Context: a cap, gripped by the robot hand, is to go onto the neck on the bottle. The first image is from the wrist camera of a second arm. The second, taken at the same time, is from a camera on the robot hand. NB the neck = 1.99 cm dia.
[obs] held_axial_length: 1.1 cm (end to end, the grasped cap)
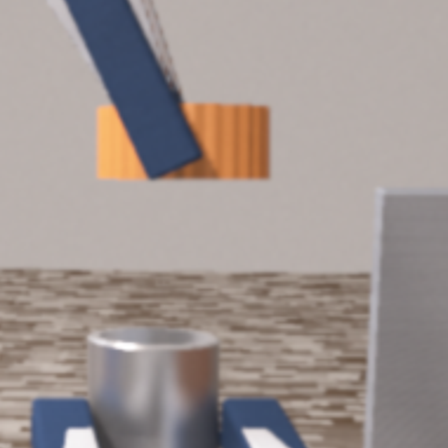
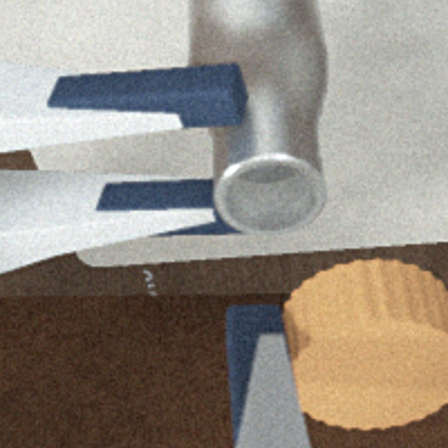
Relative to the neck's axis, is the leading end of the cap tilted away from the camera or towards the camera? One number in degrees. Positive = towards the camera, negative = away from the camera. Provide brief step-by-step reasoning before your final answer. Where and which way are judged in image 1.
If it were straight, the cap would be seen about 89° from end-on
It's seen about 89° from end-on
Its rear end leans 89 - 89 = 0°
So: 0

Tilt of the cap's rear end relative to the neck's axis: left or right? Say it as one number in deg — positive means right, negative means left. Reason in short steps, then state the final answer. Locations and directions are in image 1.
Leading end at (182, 178)
10 mm back along its center line: (182, 117)
If it were straight, that would be at (182, 117)
The difference has a component of 0.0 px right
At about 6.26 px/mm, that's 0.0 / 6.26 = 0.0 mm
Its rear end leans asin(0.0 / 10) = 0° that way
So: 0

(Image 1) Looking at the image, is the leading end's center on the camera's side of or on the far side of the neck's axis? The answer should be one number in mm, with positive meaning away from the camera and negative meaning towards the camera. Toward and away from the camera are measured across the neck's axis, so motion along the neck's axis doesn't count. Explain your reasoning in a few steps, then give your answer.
Image 1: leading end at (182, 178), neck at (153, 336)
Image 2: leading end at (366, 317), neck at (270, 198)
Let g be the gap along the axis, d the offset away from image 1's camera, and s the offset to the right in image 1
s ≈ 4.4 mm
In image 1 it looks 25.7 mm out along the axis: 0.99 g + 0.15 d = 25.7
In image 2 it looks 13.4 mm across the axis (right is positive): 1.0 d - 0.03 s = 13.4
Solving: g = 23.9 mm, d = 13.5 mm
So: 13.5
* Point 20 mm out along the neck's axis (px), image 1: (153, 205)
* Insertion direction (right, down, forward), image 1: [0.00, 1.00, 0.02]
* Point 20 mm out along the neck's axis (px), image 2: (279, 285)
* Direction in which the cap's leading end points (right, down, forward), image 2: [-0.02, -0.64, 0.77]
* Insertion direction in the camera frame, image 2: [-0.02, -0.64, 0.77]
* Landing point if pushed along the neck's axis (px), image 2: (347, 211)
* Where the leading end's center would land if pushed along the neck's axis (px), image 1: (181, 324)

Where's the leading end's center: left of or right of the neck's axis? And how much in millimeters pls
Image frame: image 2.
13.1 mm right

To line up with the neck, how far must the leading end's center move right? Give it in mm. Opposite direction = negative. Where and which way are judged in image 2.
-13.1
